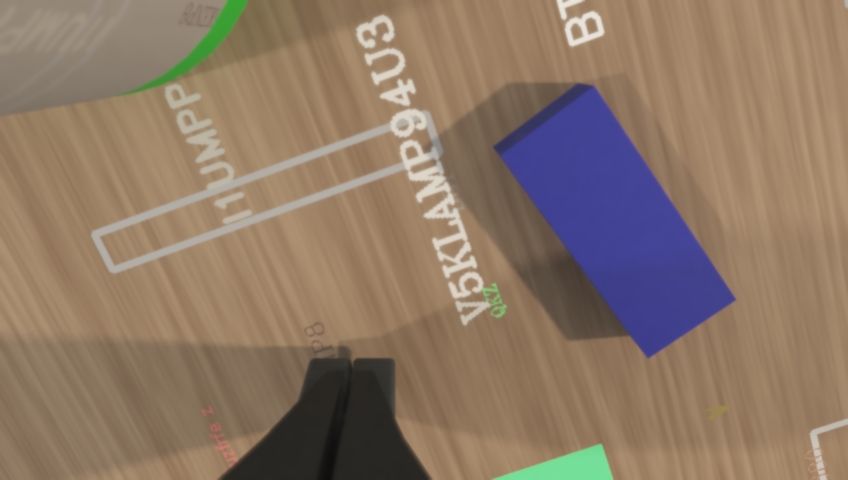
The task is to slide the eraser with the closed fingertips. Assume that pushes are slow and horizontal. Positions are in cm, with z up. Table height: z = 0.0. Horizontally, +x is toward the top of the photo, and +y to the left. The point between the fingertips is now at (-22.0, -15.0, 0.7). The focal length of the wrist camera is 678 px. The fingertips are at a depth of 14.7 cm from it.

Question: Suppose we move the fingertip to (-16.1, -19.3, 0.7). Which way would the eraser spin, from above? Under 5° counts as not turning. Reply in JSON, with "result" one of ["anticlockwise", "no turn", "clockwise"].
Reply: {"result": "clockwise"}

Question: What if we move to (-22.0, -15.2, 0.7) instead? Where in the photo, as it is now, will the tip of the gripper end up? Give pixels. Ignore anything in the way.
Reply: (360, 395)

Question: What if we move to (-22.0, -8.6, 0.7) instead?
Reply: (51, 401)
